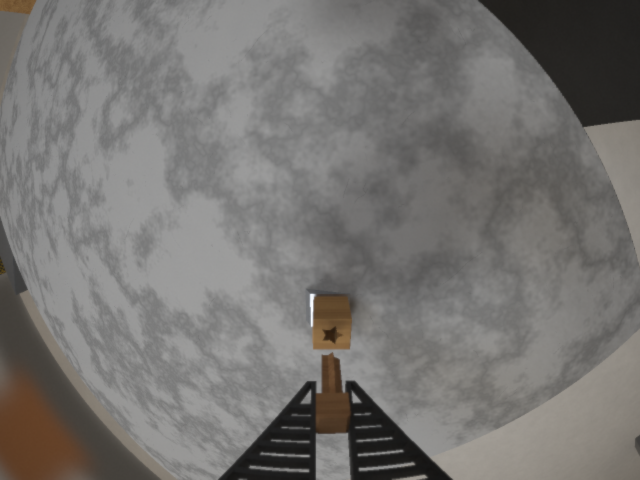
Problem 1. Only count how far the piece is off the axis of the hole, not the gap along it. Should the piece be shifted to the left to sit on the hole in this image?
No

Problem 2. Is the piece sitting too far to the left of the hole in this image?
Yes

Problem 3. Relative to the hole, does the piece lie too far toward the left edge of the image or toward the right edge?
It lies too far toward the left edge.

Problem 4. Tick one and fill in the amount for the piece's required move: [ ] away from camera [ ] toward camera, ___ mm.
Toward camera, 2.4 mm

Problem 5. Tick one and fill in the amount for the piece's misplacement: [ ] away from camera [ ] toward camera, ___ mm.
Away from camera, 2.4 mm

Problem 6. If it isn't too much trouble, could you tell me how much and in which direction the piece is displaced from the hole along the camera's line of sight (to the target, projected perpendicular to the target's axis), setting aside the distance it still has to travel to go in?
2.4 mm away from the camera
